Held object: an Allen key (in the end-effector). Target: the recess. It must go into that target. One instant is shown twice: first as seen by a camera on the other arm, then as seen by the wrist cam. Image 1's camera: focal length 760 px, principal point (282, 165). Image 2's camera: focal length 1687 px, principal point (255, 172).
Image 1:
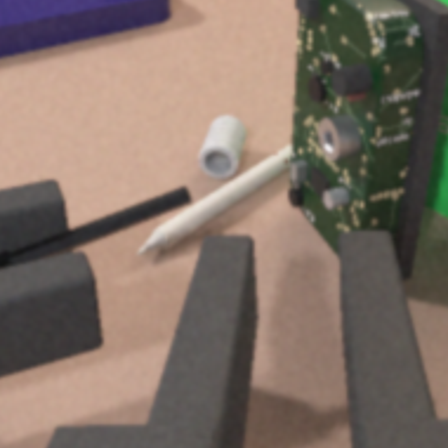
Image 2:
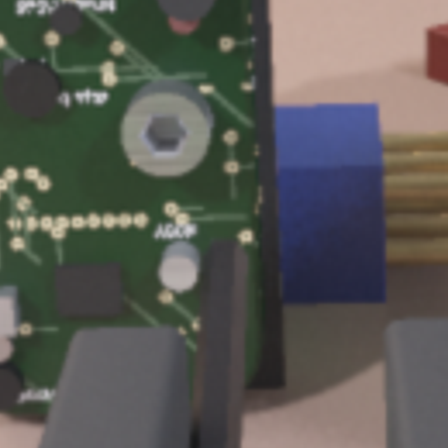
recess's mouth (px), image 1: (328, 139)
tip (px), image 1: (189, 194)
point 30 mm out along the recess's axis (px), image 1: (227, 161)
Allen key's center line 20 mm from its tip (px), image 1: (110, 224)
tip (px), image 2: (225, 254)
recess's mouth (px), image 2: (165, 135)
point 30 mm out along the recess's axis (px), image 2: (145, 211)
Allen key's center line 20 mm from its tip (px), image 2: (219, 360)
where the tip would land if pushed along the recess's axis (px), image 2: (240, 133)
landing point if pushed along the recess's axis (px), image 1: (346, 158)
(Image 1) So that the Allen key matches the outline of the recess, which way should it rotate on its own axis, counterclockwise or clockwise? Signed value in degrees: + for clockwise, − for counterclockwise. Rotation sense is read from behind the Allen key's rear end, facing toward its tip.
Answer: 0
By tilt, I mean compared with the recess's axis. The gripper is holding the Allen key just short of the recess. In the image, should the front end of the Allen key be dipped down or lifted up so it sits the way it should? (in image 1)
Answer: down
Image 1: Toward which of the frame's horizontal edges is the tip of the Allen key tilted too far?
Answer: Toward the top edge
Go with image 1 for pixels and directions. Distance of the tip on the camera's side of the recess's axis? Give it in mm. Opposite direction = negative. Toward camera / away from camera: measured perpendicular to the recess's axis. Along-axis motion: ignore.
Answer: 8.1
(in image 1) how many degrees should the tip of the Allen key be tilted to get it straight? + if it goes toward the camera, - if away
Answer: -5°
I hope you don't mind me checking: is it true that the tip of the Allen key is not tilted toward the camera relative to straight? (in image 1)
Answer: No
